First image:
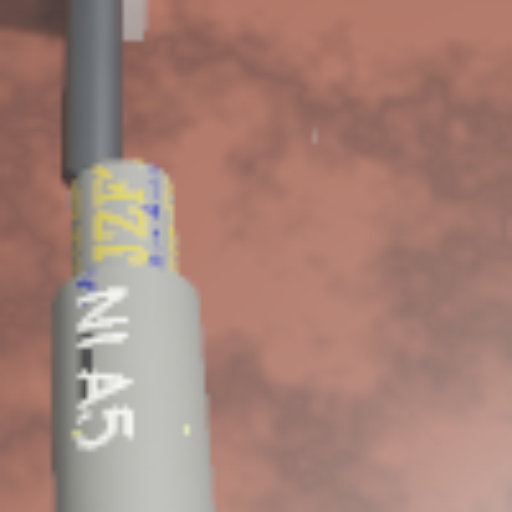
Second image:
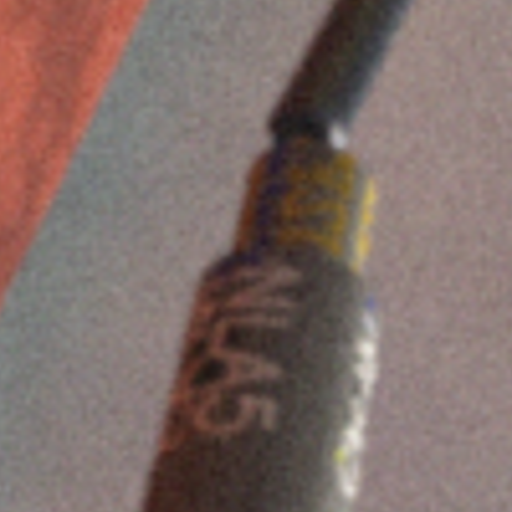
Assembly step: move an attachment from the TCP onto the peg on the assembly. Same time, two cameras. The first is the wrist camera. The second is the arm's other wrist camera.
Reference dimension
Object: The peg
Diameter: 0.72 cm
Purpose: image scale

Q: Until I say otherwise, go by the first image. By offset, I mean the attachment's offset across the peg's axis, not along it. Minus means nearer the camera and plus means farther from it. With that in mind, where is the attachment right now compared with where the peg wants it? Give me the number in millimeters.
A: -2 mm
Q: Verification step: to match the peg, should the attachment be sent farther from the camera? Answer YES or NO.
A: YES
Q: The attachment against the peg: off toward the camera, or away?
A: toward the camera
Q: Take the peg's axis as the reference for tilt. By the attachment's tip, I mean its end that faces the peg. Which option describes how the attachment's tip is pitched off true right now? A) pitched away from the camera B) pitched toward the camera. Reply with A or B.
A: A
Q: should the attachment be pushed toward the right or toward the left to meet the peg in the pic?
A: toward the left
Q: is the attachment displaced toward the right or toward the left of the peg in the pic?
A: toward the right
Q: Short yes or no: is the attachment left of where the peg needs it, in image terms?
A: No
